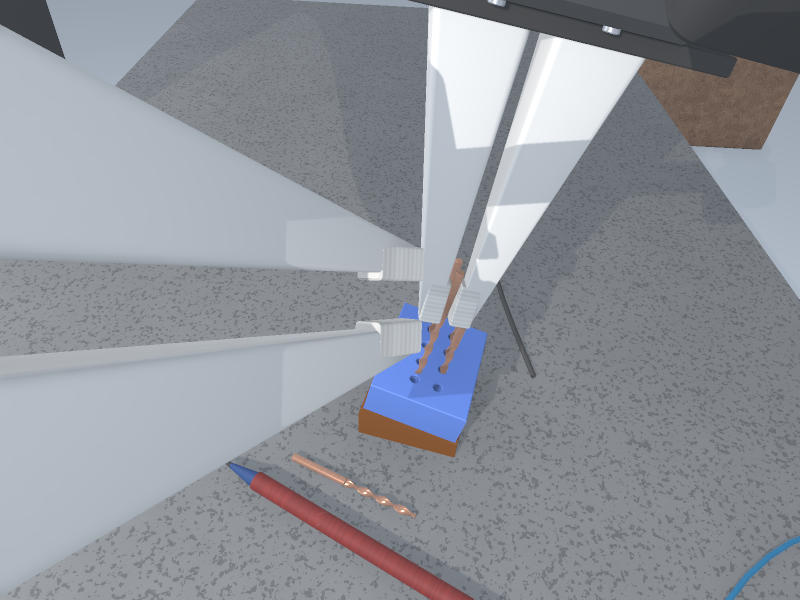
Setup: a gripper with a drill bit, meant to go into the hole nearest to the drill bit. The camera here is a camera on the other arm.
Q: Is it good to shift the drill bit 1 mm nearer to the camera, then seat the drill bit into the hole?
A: No. That move goes the wrong way. Shift the drill bit 1 mm further from the camera. Then slide it straight in.
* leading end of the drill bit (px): [418, 372]
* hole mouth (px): [414, 378]
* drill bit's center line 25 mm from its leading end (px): [433, 336]
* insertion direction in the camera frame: [-0.22, 0.69, 0.69]
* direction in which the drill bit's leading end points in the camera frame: [-0.23, 0.68, 0.69]
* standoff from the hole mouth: 6 mm
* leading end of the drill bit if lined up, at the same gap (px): [418, 370]
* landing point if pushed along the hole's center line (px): [415, 380]
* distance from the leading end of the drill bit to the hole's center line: 1 mm
